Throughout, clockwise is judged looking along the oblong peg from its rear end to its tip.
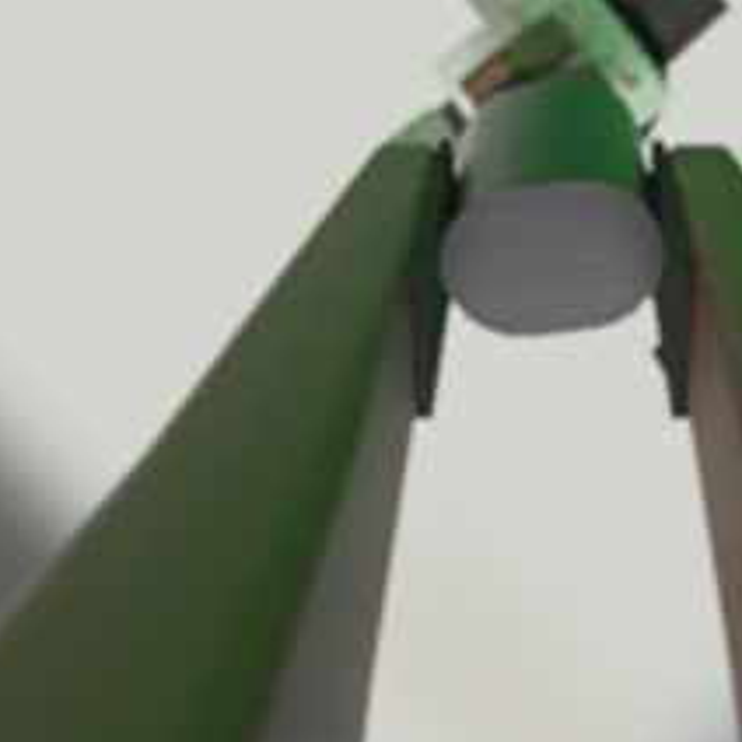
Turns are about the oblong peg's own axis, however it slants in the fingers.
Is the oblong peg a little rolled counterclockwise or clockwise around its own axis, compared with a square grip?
Counterclockwise
